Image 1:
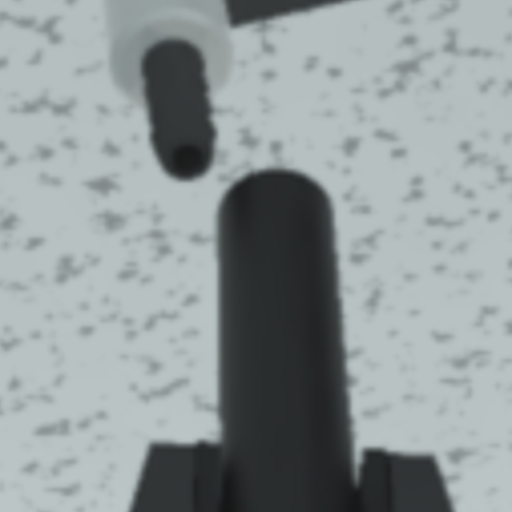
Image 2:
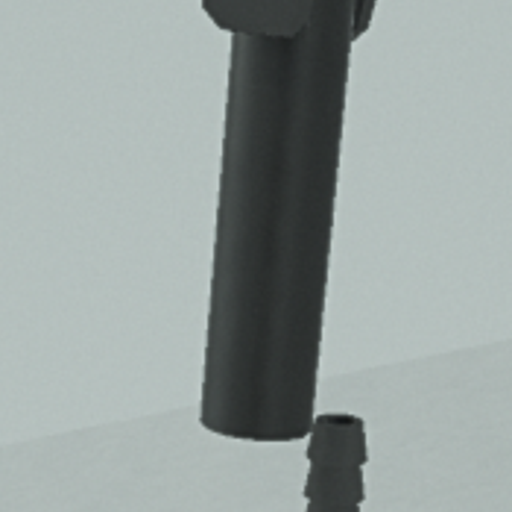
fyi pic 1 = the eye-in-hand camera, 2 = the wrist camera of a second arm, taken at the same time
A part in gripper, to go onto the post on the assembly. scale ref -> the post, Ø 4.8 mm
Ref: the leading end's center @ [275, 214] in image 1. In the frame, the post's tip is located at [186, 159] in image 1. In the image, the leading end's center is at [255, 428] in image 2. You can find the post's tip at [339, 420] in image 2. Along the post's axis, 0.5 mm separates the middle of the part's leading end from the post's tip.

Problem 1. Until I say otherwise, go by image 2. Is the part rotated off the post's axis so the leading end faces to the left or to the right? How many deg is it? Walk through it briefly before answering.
Leading end at [255, 428]
20 mm back along its center line: [280, 152]
If it were straight, that would be at [269, 154]
The difference has a component of 11.0 px to the right
At about 14.22 px/mm, that's 11.0 / 14.22 = 0.8 mm
Its tail end leans asin(0.8 / 20) = 2° that way, so its leading end points to the left
Final answer: 2° left

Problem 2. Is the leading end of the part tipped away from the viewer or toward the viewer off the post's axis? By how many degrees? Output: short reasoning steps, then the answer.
Leading end at [255, 428]
20 mm back along its center line: [280, 152]
If it were straight, that would be at [269, 154]
The difference has a component of 3.8 px away from the viewer
At about 2.34 px/mm, that's 3.8 / 2.34 = 1.6 mm
Its tail end leans asin(1.6 / 20) = 5° that way, so its leading end points toward the viewer
Final answer: 5° toward

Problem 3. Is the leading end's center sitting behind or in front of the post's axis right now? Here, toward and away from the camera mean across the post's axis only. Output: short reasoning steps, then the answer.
Image 2: leading end at [255, 428], post at [339, 420]
Image 1: leading end at [275, 214], post at [186, 159]
Let g be the gap along the axis, d the offset away from image 2's camera, and s the offset to the right in image 2
s ≈ -6.2 mm
In image 2 it looks -1.0 mm out along the axis: 0.95 g + 0.3 d + 0.01 s = -1.0
In image 1 it looks 5.6 mm across the axis (right is positive): -0.99 d - 0.15 s = 5.6
Solving: g = 0.5 mm, d = -4.7 mm
Final answer: In front
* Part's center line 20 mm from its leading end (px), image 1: [283, 392]
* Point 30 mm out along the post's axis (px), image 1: [230, 441]
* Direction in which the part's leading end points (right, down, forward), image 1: [-0.01, -0.51, 0.86]
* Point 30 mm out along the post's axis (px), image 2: [367, 11]
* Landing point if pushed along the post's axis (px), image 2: [254, 434]
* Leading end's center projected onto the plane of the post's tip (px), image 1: [274, 210]
